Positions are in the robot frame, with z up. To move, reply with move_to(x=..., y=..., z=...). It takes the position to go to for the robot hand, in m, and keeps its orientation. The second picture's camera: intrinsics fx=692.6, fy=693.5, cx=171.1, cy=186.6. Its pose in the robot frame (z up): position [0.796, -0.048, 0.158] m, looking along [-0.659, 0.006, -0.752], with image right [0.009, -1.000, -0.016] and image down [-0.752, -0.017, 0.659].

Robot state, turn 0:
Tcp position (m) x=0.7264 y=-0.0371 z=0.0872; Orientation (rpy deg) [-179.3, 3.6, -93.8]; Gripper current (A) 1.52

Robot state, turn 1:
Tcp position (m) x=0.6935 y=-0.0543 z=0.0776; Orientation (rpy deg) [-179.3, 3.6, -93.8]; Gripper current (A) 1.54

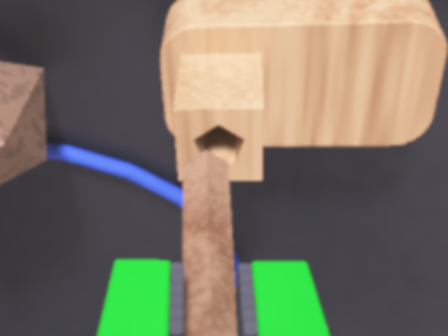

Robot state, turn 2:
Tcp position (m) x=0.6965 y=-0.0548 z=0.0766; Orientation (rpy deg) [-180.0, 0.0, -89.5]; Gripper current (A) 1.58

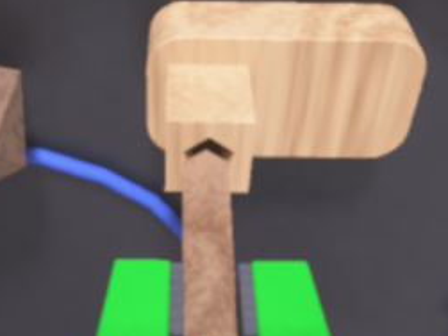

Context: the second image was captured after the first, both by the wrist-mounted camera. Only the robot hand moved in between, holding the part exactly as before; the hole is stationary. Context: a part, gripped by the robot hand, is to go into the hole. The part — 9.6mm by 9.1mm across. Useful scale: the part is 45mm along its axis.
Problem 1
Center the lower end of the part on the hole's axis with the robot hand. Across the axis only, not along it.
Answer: move_to(x=0.6972, y=-0.0555, z=0.0766)
